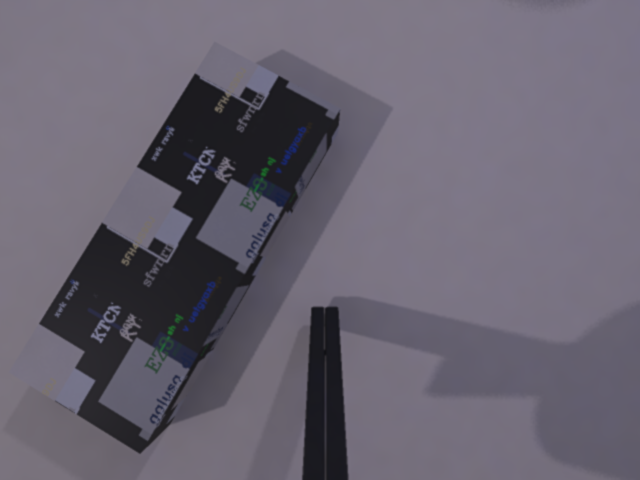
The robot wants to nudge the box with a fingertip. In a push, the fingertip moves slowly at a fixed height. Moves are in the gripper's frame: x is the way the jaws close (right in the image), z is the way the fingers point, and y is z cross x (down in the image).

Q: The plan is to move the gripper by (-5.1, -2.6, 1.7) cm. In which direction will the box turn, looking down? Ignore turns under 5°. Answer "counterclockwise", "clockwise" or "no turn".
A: no turn

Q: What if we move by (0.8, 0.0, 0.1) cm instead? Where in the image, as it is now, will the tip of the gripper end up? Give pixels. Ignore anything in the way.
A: (341, 313)

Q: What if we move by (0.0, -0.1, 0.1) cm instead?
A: (325, 312)

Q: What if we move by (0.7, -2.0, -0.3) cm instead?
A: (340, 281)

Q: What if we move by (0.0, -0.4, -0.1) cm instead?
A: (324, 310)

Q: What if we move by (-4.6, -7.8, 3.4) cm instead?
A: (217, 122)

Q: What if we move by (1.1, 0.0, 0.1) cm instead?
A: (349, 313)
